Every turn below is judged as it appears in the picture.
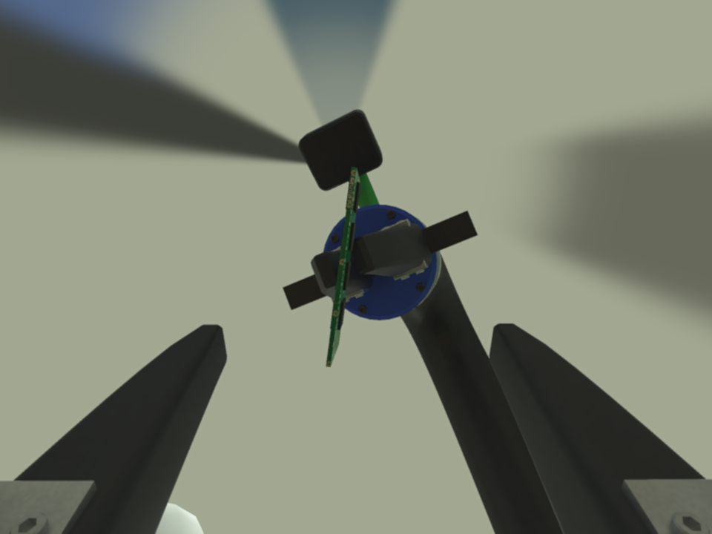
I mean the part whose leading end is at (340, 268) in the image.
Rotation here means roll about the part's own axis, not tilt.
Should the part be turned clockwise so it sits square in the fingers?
no
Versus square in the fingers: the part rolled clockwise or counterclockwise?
clockwise
